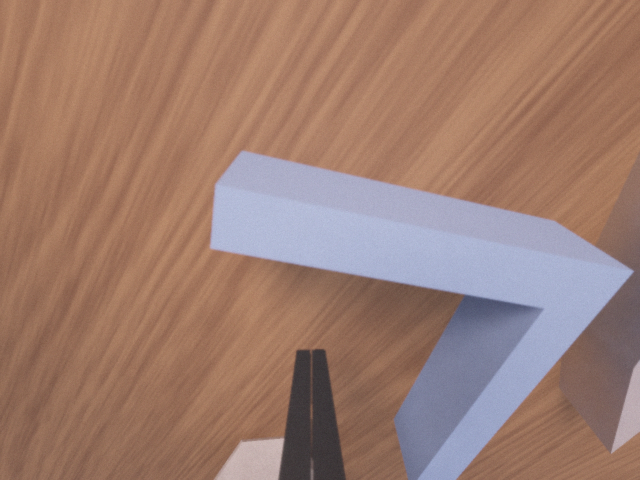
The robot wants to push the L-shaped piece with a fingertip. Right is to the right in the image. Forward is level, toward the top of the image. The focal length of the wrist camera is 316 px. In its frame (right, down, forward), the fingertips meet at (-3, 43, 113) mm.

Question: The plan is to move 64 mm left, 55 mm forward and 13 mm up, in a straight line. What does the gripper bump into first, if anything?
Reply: Nothing

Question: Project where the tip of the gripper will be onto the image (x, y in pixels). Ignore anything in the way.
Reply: (32, 247)
